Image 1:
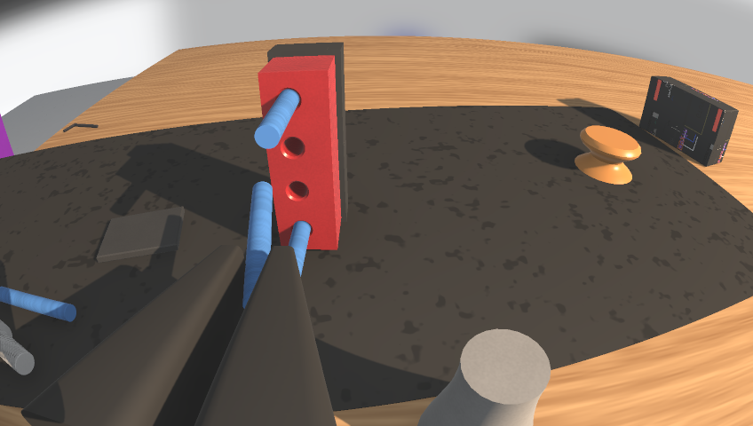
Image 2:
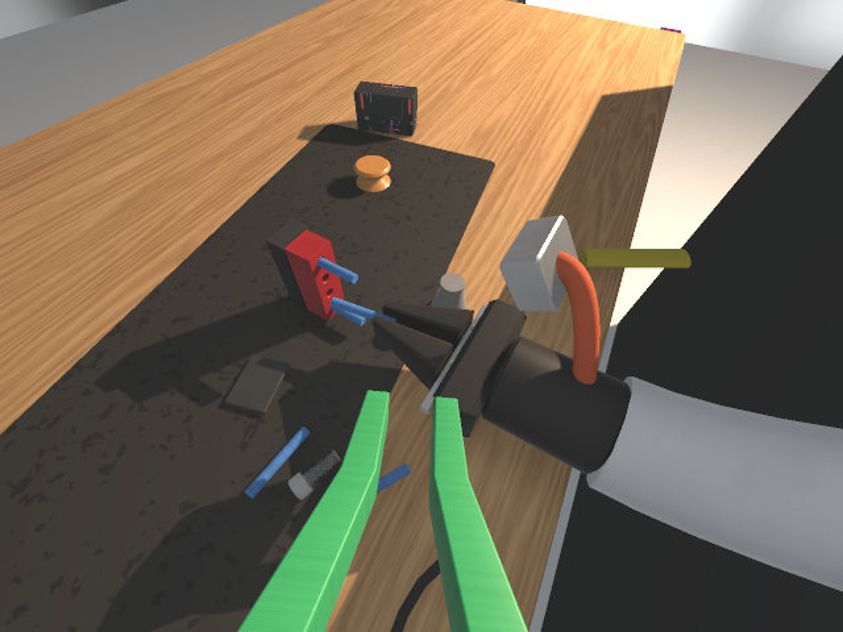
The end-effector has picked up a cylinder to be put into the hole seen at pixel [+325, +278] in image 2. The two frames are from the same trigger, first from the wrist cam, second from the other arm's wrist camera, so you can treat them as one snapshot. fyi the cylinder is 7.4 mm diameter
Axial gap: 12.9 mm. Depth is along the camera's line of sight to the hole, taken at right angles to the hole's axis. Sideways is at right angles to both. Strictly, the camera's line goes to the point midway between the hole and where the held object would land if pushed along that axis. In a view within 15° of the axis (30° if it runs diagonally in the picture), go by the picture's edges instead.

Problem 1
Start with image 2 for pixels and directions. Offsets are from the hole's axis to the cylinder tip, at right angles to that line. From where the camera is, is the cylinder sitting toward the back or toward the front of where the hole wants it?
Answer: back
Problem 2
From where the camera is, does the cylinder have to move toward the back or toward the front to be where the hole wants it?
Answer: front
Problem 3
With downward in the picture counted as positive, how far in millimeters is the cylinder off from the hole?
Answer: +14 mm
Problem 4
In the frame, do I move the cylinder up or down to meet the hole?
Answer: up
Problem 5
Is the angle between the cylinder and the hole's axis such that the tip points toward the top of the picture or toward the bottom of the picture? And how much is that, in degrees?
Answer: 7.5 deg down
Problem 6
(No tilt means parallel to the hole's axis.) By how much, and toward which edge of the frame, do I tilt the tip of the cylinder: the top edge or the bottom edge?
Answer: 7.5° toward the top edge
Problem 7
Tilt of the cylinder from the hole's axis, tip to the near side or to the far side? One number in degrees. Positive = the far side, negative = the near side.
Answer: -8.0
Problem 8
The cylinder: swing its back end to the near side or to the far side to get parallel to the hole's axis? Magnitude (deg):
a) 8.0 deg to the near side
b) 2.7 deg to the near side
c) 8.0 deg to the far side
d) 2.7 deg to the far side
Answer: a
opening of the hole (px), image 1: [292, 148]
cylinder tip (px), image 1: [262, 190]
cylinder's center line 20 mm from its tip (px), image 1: [260, 224]
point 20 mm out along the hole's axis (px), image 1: [282, 173]
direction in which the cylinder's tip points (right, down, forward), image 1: [-0.18, -0.60, 0.78]
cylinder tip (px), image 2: [332, 301]
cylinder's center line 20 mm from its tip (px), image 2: [355, 309]
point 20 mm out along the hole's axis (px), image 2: [345, 288]
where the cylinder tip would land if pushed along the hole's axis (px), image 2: [320, 294]
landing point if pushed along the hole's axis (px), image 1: [270, 172]
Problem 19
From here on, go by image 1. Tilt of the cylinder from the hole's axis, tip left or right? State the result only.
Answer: left
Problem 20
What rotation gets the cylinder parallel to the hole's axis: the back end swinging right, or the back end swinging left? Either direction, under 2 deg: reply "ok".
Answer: left
